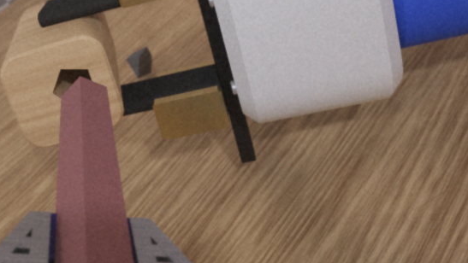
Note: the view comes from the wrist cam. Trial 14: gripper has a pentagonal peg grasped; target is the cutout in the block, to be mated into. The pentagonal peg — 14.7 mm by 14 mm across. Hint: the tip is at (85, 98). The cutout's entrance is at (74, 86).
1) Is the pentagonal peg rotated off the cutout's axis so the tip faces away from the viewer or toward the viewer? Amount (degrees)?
away, 1 degree
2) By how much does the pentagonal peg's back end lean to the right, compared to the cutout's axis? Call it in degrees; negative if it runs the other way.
+1
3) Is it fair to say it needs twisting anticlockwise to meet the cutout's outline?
Yes
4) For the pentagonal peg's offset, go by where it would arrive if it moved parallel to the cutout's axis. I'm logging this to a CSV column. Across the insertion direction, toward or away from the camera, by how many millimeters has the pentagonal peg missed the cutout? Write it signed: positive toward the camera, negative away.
5.4
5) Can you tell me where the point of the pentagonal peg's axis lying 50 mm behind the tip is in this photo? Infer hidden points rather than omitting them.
(90, 181)
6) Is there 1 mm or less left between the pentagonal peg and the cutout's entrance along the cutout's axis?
no
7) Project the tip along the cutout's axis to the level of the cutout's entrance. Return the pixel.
(85, 72)
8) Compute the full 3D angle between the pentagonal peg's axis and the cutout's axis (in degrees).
2 degrees
